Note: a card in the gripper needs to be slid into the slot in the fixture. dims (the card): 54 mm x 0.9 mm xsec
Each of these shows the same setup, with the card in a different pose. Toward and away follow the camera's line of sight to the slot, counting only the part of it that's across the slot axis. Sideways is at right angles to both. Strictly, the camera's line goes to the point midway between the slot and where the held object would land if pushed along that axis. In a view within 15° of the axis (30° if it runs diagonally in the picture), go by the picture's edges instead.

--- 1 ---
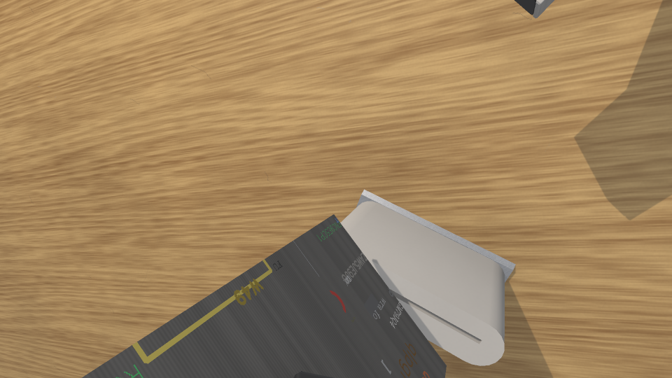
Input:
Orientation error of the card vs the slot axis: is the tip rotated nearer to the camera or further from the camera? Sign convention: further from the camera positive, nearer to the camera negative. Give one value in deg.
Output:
7.5
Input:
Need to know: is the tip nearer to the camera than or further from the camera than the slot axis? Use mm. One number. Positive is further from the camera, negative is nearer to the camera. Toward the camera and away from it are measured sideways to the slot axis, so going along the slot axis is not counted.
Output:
-9.1
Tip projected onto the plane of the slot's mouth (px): [398, 269]

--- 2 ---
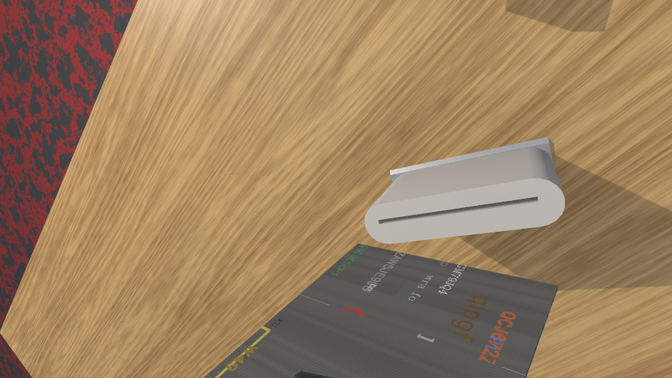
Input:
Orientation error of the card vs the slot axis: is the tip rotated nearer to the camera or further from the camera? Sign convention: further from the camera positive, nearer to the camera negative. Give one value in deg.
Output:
-10.4
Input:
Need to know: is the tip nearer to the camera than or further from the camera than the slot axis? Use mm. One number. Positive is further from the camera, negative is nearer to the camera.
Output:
-1.3
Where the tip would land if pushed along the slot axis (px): [458, 210]

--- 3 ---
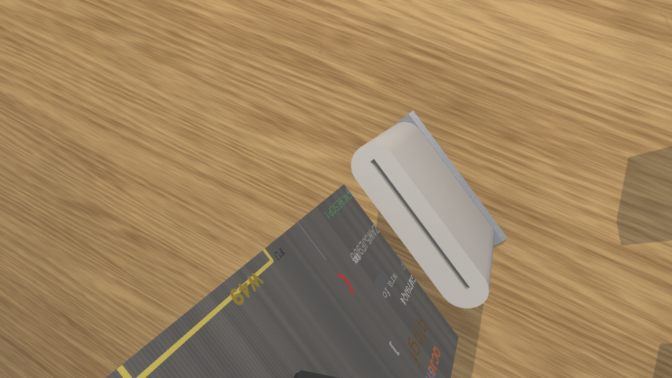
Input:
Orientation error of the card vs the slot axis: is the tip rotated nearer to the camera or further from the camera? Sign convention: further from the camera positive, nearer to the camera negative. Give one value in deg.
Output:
-0.1
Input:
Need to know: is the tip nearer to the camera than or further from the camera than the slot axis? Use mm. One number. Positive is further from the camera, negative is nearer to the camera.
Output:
0.1
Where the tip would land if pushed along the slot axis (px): [419, 224]
